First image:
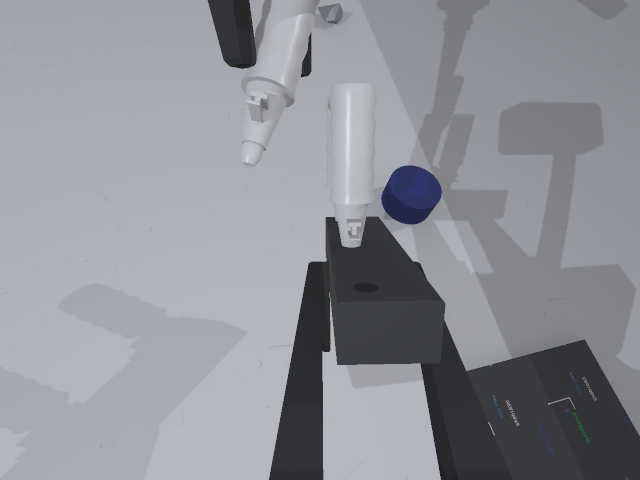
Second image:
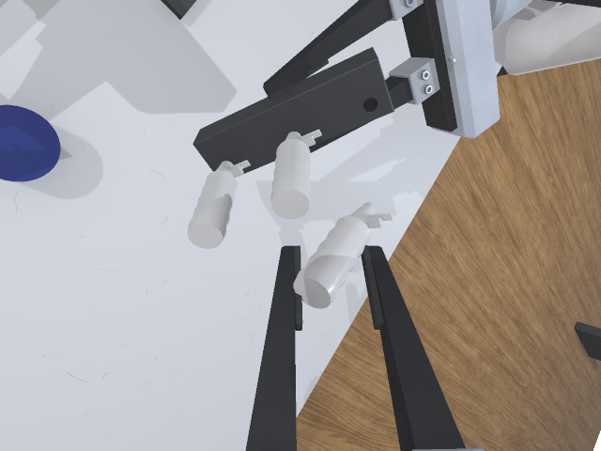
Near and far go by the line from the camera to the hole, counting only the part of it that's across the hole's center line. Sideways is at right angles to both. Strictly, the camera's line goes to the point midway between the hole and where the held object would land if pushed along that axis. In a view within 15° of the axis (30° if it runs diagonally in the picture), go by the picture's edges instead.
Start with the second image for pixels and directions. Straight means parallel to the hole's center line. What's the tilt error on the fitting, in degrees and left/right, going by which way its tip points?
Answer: 25.1° right
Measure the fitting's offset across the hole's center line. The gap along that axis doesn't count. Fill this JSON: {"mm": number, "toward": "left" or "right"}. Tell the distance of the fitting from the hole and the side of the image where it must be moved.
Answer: {"mm": 10.7, "toward": "right"}
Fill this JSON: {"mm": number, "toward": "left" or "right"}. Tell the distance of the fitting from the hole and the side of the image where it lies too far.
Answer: {"mm": 10.7, "toward": "left"}
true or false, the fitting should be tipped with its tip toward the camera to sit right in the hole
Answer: true
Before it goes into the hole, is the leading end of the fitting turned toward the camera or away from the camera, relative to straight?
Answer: away
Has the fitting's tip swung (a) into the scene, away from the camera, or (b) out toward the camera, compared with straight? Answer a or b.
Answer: a
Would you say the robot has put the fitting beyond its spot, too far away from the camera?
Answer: Yes
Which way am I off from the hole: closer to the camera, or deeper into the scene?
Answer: Deeper into the scene.
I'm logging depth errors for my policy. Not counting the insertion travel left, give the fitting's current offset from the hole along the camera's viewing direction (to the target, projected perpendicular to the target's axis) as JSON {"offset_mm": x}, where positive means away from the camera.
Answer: {"offset_mm": 30.2}
